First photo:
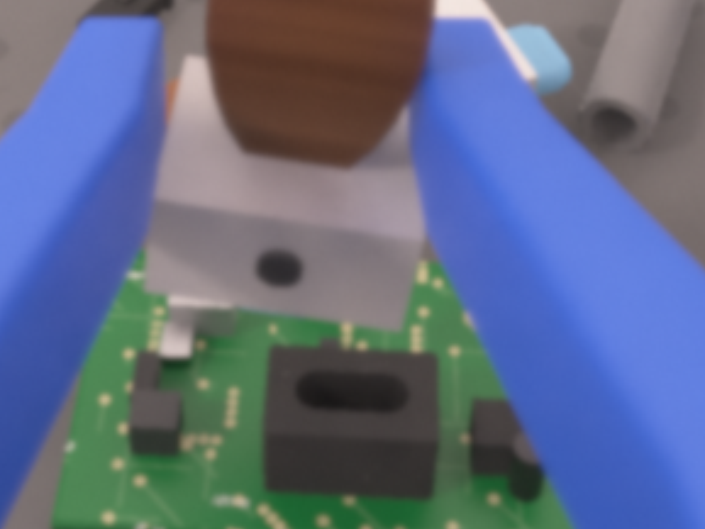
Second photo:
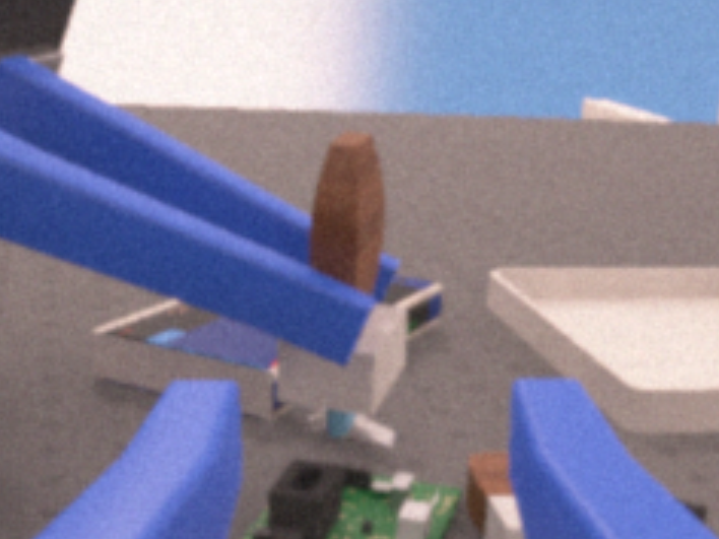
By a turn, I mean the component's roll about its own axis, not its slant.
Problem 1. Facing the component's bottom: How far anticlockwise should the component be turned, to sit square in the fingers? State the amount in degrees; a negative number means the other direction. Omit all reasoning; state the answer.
-6

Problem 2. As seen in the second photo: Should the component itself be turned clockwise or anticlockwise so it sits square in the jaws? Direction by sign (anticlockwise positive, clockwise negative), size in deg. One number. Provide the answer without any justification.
6

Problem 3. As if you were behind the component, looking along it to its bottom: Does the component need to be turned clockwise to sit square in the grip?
No

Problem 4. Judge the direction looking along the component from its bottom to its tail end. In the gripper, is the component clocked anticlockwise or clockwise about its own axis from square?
Anticlockwise
